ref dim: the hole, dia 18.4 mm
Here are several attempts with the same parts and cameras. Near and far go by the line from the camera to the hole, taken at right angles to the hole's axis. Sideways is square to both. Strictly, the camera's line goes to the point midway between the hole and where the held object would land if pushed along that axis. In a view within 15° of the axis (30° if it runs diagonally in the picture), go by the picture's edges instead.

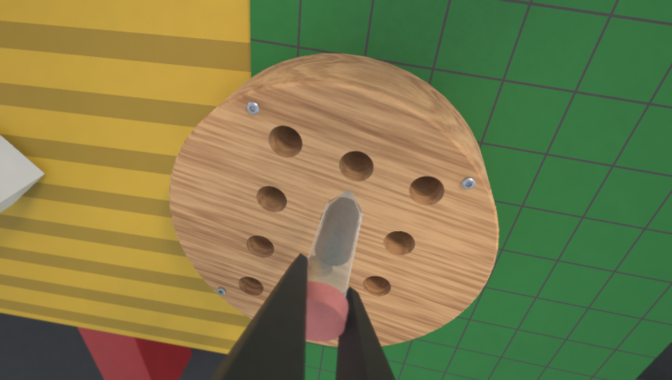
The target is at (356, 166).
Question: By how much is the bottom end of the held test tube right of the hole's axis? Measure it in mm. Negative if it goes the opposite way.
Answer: 0

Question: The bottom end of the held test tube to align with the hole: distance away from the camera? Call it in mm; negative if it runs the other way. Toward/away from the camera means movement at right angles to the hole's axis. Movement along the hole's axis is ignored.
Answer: 0

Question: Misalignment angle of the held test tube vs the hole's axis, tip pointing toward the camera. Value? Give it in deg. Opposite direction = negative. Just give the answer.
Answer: 0

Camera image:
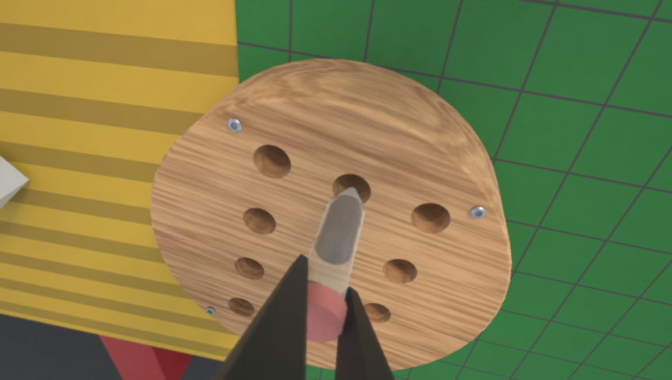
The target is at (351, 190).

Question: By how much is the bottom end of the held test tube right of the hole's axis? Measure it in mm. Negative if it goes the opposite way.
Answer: 0

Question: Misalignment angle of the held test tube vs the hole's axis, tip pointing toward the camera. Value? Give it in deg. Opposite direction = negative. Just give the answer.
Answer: 0

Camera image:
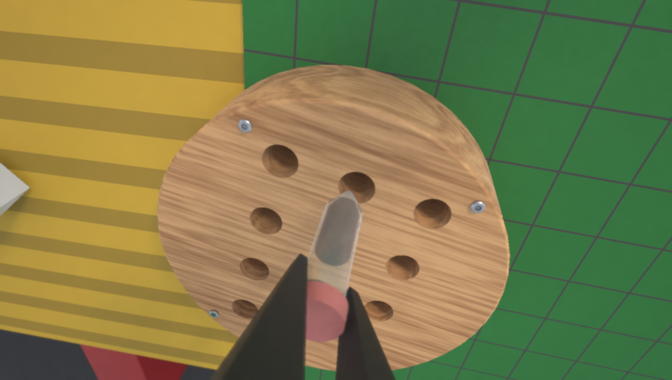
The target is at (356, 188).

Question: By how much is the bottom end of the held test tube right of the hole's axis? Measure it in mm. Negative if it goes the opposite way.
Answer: -3

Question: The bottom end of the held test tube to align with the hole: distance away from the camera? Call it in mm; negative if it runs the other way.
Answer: 1

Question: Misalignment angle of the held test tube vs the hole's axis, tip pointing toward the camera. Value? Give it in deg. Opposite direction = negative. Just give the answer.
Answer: 0

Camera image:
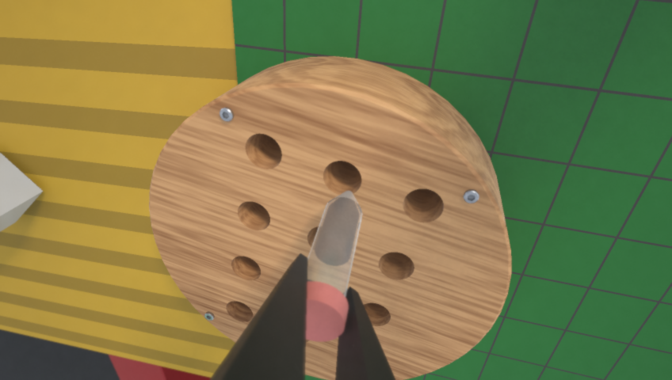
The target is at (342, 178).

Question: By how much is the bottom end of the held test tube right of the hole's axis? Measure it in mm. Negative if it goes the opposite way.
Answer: 6

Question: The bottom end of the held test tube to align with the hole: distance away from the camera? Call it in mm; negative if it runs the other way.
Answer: -6

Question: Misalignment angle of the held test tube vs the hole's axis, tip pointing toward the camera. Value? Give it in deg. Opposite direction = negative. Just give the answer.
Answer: 1

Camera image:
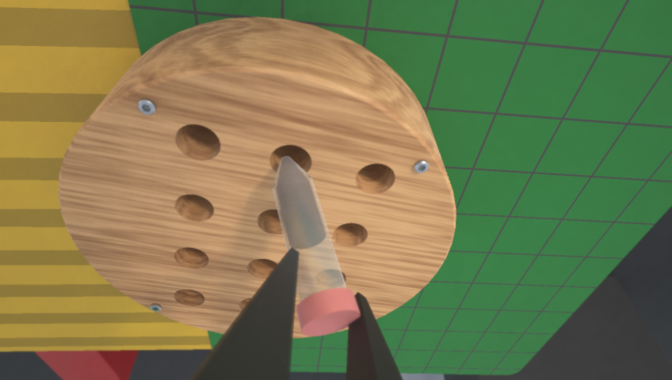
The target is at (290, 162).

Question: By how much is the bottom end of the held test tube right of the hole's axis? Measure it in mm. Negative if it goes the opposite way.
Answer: -2

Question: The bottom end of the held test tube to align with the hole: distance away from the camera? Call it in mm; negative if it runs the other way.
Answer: 2

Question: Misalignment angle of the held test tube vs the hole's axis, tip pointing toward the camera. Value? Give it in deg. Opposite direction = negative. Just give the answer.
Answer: 9

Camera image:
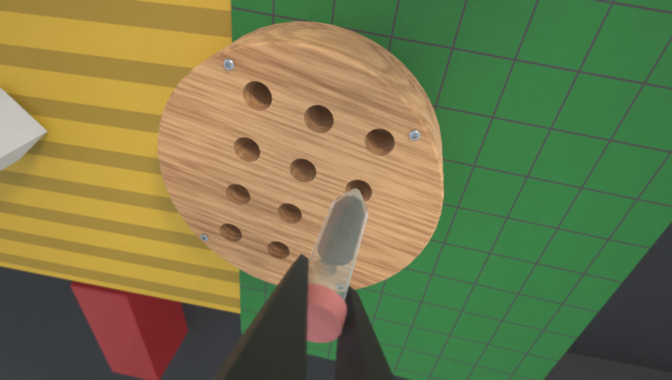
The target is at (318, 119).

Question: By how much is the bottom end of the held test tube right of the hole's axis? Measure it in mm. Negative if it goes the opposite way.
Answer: 33

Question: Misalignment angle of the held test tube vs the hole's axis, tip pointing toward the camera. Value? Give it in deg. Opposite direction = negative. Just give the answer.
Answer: 2

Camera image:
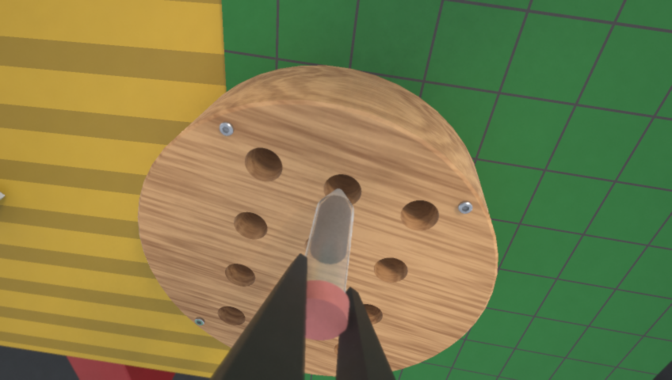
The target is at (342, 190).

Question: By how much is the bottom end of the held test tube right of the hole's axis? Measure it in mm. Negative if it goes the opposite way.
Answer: -2

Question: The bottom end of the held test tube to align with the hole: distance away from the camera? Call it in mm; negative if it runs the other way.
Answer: 1

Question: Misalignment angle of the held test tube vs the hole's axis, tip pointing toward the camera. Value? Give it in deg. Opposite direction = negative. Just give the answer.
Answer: 0
